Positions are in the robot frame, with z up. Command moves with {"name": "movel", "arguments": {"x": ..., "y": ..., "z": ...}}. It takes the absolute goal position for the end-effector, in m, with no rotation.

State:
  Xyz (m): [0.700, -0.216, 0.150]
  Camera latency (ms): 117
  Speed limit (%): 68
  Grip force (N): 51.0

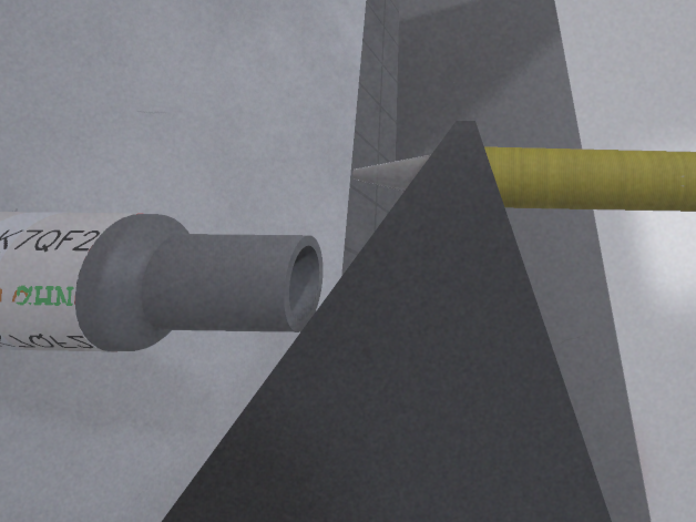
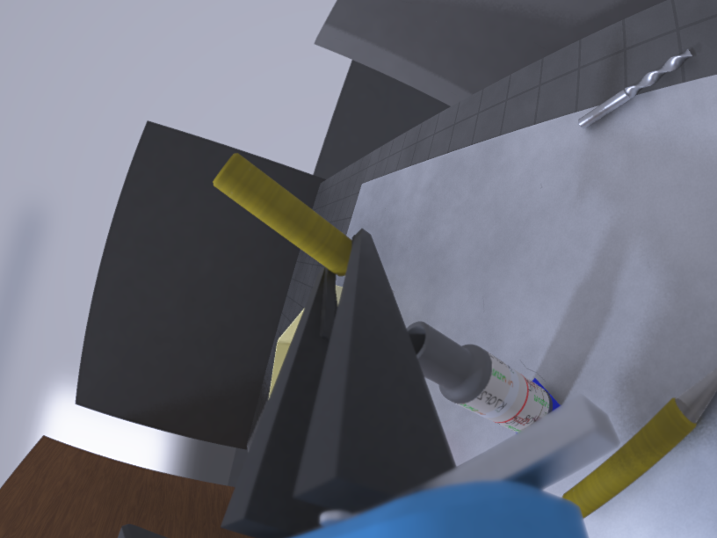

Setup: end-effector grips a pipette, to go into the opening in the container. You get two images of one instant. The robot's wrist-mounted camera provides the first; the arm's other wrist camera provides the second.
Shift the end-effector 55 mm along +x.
{"name": "movel", "arguments": {"x": 0.755, "y": -0.216, "z": 0.150}}
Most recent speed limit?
68%
